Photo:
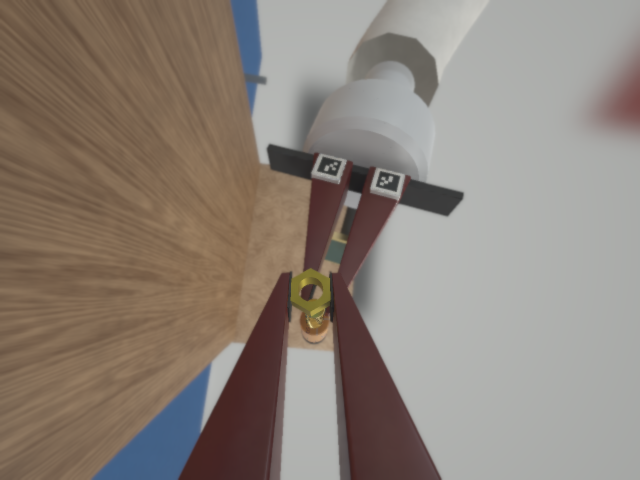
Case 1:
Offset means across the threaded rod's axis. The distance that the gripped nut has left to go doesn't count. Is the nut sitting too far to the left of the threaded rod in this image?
Yes

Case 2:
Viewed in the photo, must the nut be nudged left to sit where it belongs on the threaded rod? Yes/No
No

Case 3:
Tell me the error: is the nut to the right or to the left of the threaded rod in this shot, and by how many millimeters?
To the left, 2 millimeters

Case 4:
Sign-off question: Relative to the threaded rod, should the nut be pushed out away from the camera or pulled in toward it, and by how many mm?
In toward the camera, 2 mm
